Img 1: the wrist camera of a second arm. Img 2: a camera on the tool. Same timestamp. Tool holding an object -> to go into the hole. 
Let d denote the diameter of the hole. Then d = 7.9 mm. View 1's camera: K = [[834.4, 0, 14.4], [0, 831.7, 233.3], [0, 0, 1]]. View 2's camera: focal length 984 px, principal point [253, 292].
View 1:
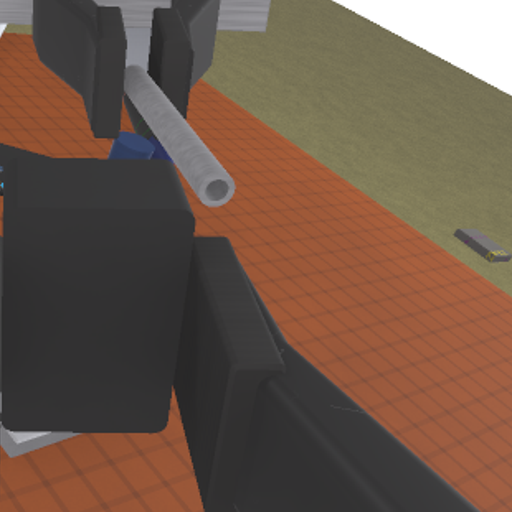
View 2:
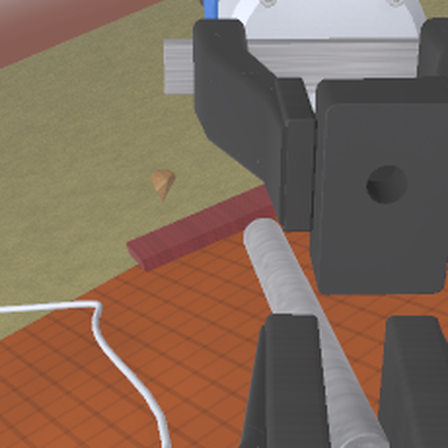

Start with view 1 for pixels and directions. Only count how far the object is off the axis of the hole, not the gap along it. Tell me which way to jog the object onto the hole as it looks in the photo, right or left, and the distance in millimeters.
Left, 23 millimeters

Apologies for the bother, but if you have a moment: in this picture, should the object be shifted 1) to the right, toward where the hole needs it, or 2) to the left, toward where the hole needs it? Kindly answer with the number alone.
2

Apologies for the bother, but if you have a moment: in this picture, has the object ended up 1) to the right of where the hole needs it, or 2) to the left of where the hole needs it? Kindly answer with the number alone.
1

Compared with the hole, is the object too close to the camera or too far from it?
Too far

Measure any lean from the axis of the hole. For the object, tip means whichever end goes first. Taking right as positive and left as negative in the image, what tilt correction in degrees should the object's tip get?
-7.0°

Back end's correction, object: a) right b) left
a

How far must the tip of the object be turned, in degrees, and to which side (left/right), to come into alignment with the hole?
7.0 degrees, left

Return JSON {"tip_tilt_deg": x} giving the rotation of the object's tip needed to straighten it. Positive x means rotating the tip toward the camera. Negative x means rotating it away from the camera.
{"tip_tilt_deg": 2.7}

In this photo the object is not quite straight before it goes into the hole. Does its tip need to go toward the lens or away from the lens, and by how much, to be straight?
Toward the lens, 2.7°
